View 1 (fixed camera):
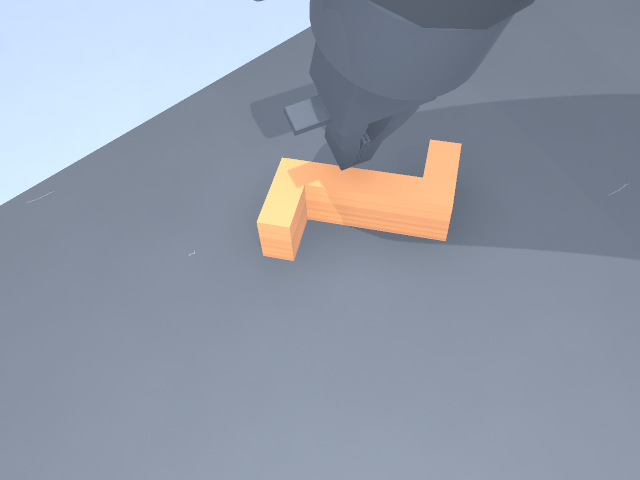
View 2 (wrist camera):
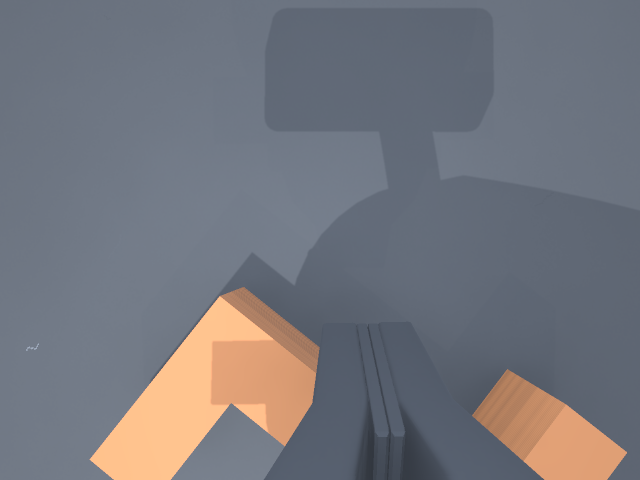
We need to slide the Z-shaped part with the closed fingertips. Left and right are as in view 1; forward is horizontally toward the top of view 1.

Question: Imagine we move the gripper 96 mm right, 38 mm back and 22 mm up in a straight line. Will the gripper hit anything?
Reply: No.
